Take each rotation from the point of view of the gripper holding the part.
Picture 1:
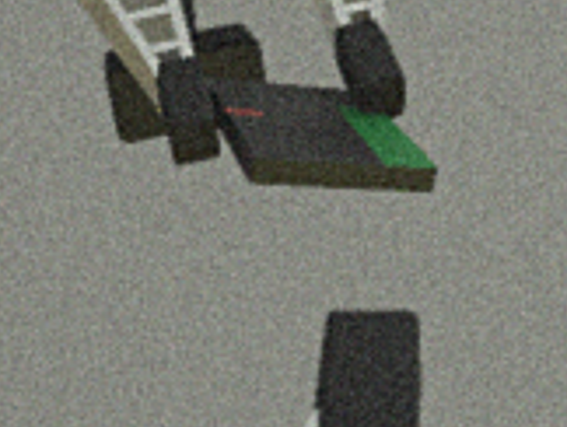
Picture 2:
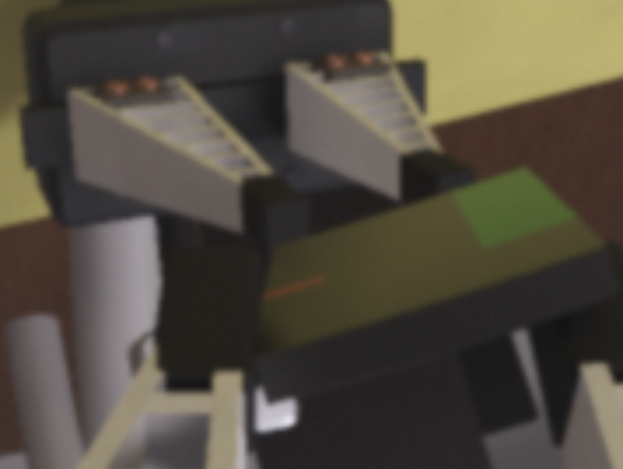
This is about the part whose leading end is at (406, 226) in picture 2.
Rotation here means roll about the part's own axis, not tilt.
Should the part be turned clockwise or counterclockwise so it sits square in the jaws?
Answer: clockwise
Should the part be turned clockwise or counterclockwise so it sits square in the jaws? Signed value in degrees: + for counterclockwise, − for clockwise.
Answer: -18
